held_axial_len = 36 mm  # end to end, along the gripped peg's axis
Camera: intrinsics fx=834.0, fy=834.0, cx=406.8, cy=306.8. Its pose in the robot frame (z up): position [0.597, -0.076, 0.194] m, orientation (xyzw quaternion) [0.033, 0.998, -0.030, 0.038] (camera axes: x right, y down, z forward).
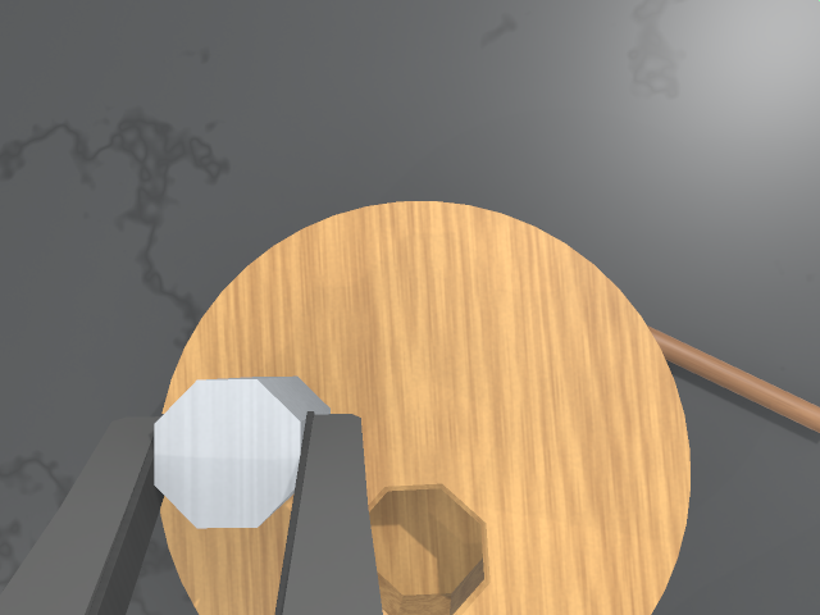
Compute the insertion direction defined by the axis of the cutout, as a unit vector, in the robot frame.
[0.00, 0.00, -1.00]

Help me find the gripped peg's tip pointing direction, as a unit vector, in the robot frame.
[0.05, 0.01, -1.00]

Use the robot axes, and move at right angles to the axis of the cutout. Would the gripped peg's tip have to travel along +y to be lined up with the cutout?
Yes

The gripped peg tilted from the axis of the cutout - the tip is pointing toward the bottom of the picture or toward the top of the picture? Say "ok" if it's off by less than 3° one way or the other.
ok

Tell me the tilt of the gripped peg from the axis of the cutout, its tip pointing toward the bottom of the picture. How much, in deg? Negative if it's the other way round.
1

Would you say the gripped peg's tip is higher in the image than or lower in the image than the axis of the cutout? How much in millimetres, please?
Higher, 22.1 mm

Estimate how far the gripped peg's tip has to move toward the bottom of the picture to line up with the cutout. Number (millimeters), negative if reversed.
22.1

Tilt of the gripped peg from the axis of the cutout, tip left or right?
Left

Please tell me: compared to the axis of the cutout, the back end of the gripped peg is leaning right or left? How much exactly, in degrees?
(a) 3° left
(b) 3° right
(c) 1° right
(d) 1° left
b

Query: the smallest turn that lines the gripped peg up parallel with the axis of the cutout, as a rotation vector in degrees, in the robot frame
[-1, 3, 0]

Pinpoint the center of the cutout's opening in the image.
(417, 556)

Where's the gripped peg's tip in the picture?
(274, 433)

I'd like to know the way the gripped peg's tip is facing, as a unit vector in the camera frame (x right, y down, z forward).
[0.03, 0.07, 1.00]

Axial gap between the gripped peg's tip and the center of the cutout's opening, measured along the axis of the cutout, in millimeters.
Unclear when looking along the axis: about 0 to 5 mm. A side view would settle it.

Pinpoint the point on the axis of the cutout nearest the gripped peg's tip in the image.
(417, 557)

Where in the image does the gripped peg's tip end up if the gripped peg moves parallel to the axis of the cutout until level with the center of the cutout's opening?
(275, 432)
